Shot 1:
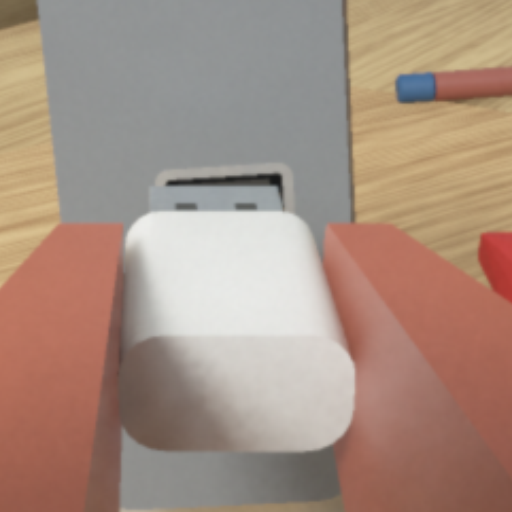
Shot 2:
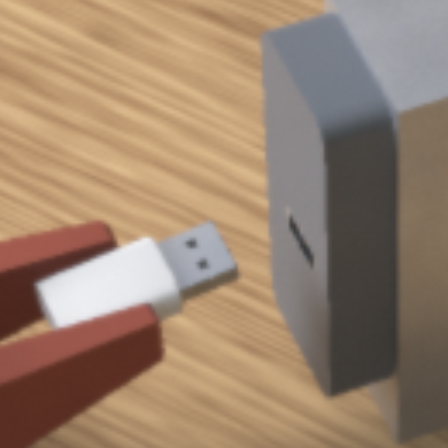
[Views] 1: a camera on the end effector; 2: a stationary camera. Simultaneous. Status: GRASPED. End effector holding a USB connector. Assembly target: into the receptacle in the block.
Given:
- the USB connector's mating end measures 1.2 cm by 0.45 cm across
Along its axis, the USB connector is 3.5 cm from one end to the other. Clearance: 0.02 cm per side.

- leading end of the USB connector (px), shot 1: [212, 207]
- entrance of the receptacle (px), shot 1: [224, 198]
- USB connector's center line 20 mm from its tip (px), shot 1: [224, 297]
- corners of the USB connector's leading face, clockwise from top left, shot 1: [148, 184], [277, 184], [276, 229], [148, 229]
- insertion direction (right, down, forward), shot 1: [0.05, -0.26, 0.96]
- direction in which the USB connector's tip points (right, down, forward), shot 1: [0.00, -0.34, 0.94]
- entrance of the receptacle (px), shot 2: [301, 241]
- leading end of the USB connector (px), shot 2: [226, 249]
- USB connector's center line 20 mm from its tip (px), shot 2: [127, 290]
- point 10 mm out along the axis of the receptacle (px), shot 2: [252, 257]
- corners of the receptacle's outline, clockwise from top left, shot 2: [288, 210], [313, 255], [314, 272], [289, 227]
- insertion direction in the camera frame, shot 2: [0.90, -0.30, 0.33]
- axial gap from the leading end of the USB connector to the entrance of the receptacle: 15 mm
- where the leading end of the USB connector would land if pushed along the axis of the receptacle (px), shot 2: [299, 226]
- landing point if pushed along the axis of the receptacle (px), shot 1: [212, 167]
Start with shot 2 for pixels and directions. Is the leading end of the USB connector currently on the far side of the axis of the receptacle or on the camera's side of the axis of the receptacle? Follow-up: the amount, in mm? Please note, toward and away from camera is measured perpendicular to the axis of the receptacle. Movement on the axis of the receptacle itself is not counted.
2 mm to the camera's side
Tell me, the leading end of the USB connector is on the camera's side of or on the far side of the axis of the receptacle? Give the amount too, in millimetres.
2 mm to the camera's side
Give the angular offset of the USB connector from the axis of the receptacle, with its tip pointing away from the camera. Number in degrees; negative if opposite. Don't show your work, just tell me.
-2
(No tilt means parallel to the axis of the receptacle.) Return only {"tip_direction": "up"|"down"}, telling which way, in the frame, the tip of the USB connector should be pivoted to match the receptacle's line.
{"tip_direction": "down"}
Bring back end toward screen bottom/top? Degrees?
Toward screen top, 5°
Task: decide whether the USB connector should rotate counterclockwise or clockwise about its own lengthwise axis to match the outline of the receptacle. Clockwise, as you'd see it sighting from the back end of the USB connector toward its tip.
counterclockwise
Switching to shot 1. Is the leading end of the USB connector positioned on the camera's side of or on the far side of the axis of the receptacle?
camera's side
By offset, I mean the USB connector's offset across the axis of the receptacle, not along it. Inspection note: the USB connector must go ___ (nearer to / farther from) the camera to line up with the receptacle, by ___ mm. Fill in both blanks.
Farther from, 3 mm
